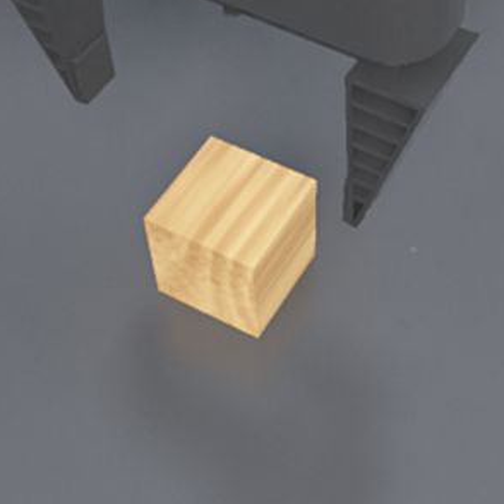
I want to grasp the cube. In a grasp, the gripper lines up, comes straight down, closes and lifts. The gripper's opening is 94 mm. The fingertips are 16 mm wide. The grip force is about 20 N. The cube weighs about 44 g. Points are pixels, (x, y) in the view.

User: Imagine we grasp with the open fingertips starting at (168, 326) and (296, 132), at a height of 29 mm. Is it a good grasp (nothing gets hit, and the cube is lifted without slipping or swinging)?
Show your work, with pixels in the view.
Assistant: Way in: clear.
The fingers overlap it by 13 mm from their tips.
Width at the pads: 42 mm
Once gripped, the pads press on it head-on.
Weight: about 44 g
Center of mass: (234, 237), 1 mm horizontally from the middle of where it's gripped
The pads can hold that.
Answer: Yes
